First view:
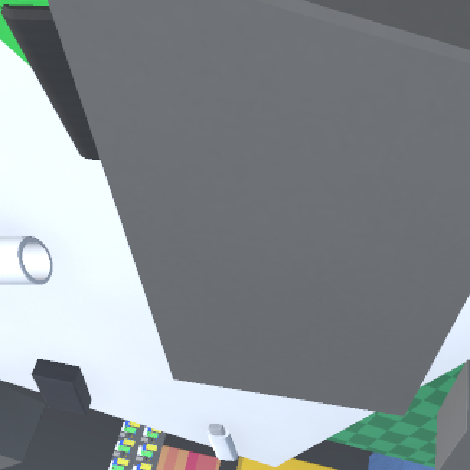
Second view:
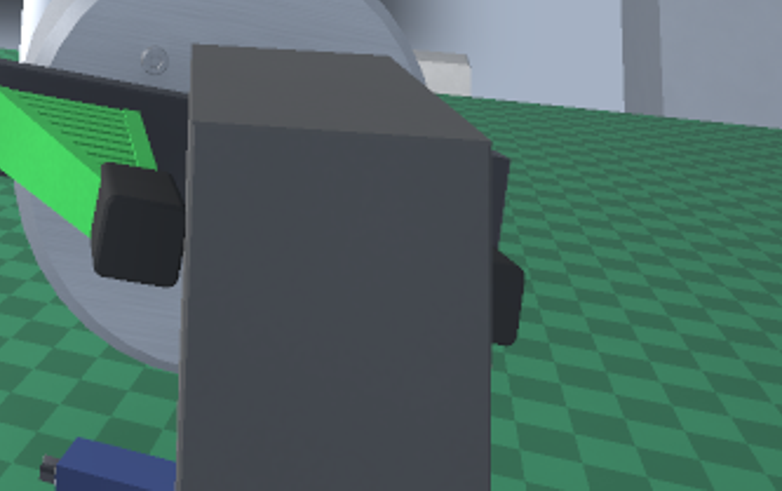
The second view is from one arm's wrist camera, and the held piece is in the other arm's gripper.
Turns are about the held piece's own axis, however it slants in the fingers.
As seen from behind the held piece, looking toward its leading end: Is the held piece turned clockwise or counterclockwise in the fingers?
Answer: Clockwise

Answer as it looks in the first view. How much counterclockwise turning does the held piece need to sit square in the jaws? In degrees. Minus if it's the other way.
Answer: 9
